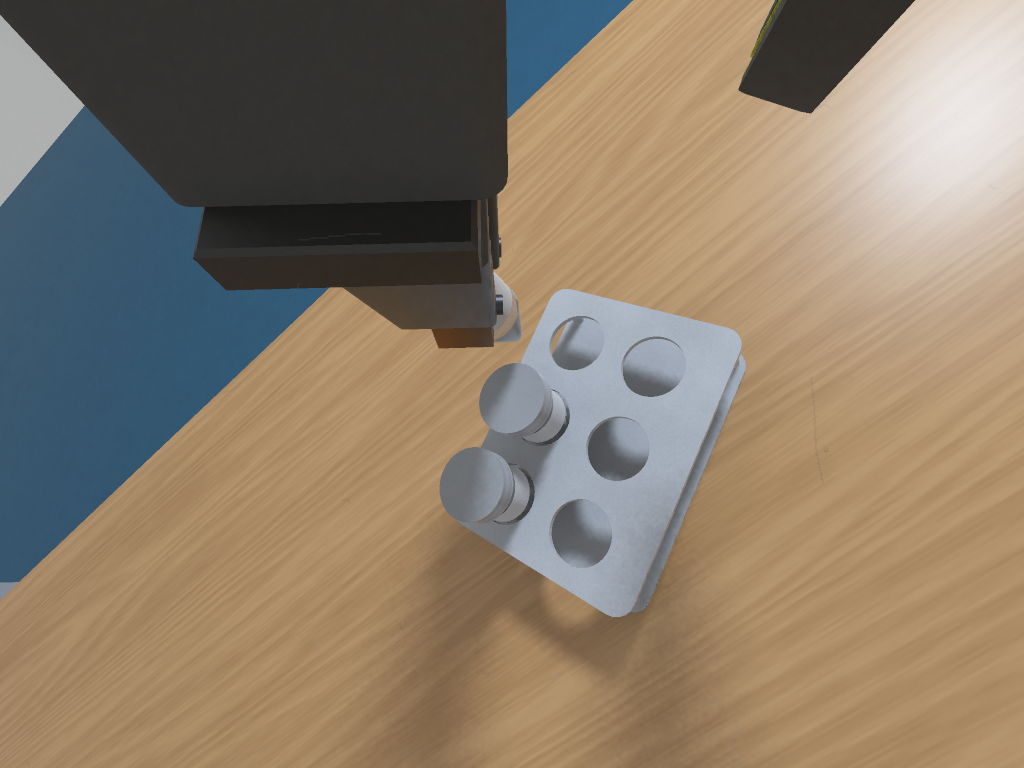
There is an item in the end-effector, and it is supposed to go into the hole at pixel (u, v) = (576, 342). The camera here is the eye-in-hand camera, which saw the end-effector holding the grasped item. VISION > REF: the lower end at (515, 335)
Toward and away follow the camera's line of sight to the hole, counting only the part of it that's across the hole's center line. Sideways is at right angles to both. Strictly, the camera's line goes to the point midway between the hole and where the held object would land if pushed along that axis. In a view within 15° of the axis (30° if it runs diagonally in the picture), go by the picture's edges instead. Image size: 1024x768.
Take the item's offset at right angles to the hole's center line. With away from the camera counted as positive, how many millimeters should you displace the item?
-7 mm
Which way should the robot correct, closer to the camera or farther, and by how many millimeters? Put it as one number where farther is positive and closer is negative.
-7 mm
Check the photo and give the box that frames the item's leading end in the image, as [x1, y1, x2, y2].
[509, 328, 521, 342]
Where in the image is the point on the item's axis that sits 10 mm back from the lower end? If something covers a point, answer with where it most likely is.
(504, 325)
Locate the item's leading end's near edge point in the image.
(519, 339)
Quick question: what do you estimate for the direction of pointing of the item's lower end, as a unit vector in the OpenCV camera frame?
[0.45, 0.30, 0.84]
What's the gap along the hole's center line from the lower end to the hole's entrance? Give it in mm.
27 mm
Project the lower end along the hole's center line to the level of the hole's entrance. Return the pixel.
(541, 358)
